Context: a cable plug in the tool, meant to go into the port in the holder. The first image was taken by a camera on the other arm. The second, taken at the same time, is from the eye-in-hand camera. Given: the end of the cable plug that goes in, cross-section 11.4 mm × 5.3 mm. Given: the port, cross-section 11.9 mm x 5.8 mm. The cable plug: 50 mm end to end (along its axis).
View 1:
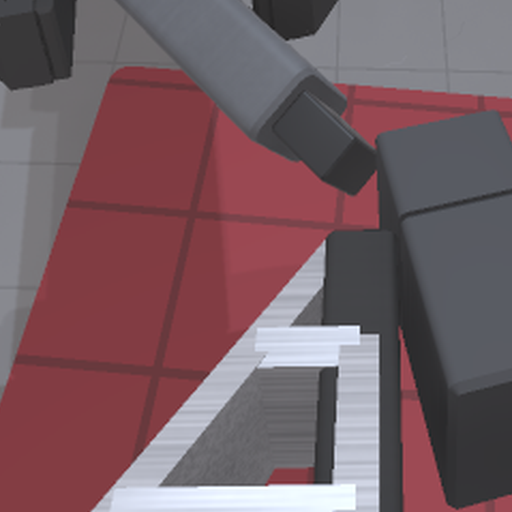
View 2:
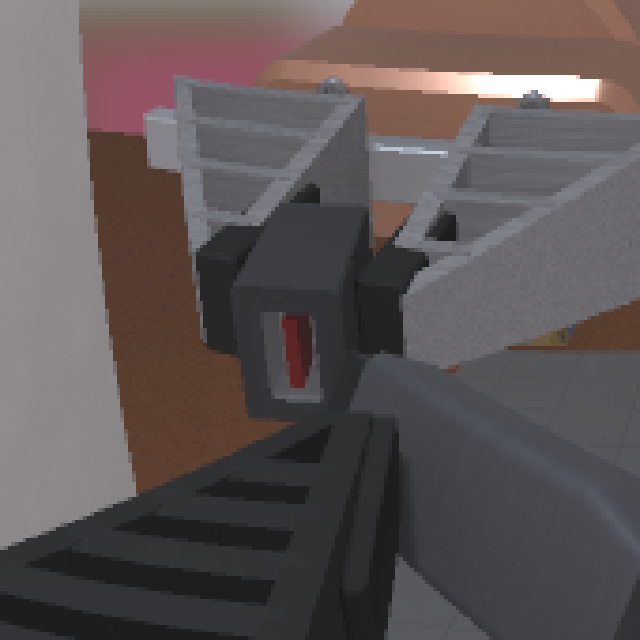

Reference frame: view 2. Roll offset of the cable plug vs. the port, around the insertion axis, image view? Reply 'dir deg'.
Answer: cw 27

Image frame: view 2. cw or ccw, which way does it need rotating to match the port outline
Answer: ccw

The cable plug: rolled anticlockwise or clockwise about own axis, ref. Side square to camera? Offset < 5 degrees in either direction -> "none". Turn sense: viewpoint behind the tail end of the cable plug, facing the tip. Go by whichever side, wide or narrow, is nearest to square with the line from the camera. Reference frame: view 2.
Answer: anticlockwise

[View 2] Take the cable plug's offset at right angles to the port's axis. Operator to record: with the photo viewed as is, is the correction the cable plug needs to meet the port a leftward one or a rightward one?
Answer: Leftward

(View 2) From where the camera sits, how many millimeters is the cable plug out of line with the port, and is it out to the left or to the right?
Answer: 7.5 mm, to the right

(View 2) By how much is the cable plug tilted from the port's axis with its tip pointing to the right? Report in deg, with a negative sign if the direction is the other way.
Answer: -26

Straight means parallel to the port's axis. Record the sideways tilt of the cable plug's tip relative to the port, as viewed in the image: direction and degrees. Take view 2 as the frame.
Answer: Left, 26°

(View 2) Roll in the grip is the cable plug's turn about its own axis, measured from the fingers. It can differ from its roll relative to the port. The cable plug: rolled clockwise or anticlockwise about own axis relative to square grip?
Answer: clockwise

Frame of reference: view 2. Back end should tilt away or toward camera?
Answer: away

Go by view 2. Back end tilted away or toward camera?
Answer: toward
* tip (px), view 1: x=355, y=169
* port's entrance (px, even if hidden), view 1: x=437, y=185
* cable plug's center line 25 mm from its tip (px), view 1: x=205, y=24
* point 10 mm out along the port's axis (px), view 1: x=411, y=109
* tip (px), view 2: x=351, y=402
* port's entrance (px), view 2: x=291, y=358
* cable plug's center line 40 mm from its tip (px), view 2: x=570, y=561
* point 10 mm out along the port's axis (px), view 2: x=273, y=406
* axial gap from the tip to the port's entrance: 5.4 mm
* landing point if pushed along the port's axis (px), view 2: x=358, y=375
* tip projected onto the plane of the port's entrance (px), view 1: x=366, y=213

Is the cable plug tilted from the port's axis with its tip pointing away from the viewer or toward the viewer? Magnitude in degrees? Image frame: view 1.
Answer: away, 18 degrees
